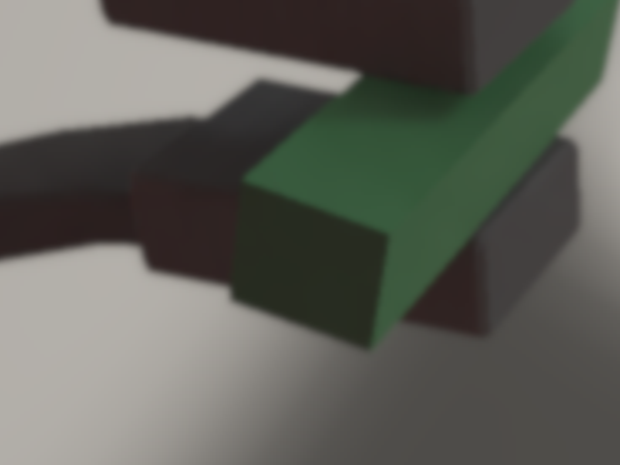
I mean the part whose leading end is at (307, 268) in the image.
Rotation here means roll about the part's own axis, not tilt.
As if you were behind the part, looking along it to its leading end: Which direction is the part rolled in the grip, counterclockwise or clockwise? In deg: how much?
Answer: Counterclockwise, 12 degrees
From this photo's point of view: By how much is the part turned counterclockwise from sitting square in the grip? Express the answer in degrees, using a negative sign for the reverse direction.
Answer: -12
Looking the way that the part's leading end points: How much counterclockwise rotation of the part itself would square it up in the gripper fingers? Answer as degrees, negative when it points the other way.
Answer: -12
